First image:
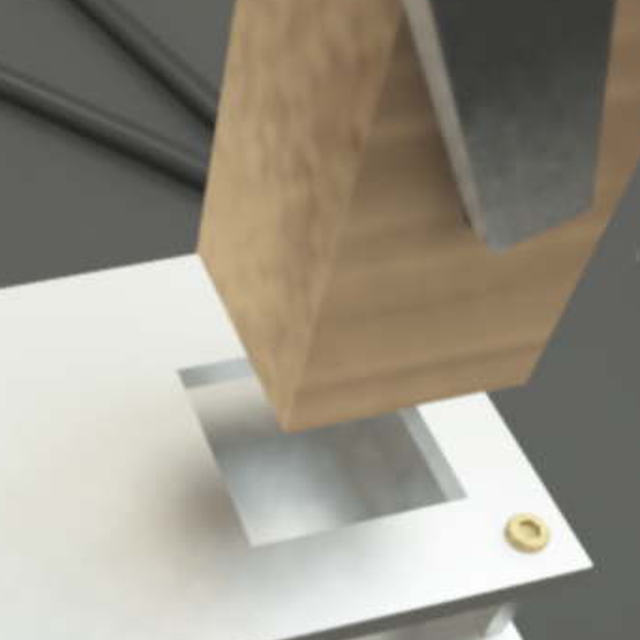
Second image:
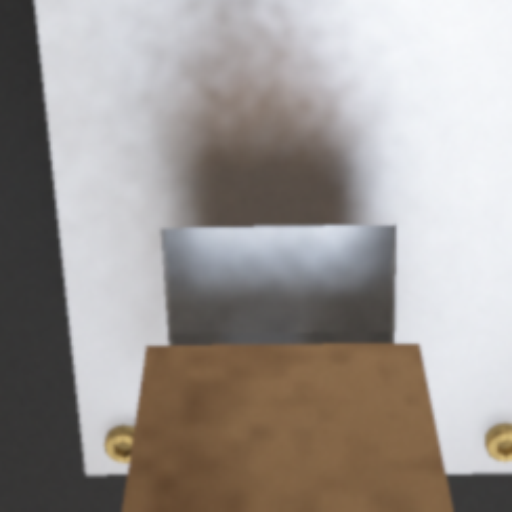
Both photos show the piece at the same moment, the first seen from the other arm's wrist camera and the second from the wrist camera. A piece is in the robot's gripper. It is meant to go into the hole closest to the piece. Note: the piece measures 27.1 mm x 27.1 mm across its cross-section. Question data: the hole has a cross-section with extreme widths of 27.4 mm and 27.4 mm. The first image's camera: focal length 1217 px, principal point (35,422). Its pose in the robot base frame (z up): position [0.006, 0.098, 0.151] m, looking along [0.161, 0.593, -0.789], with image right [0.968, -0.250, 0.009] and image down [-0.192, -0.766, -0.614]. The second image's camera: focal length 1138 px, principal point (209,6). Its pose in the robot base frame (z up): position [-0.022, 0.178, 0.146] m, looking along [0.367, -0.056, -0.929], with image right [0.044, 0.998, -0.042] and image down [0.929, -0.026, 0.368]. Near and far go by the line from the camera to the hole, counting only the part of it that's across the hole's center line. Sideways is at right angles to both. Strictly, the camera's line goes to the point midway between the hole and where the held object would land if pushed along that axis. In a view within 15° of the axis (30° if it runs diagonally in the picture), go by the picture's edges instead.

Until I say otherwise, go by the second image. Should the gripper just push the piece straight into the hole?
Yes. It's lined up and straight, so guide it straight in.
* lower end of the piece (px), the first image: (353,315)
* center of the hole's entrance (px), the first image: (317,431)
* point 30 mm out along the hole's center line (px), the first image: (372,256)
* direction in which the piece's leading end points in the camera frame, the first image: [-0.01, 0.61, 0.79]
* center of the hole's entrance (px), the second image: (280,324)
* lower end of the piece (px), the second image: (284,452)
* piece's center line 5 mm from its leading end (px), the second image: (285,488)
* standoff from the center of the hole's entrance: 20.9 mm
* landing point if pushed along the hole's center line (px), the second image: (281,325)
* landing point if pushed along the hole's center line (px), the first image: (317,430)
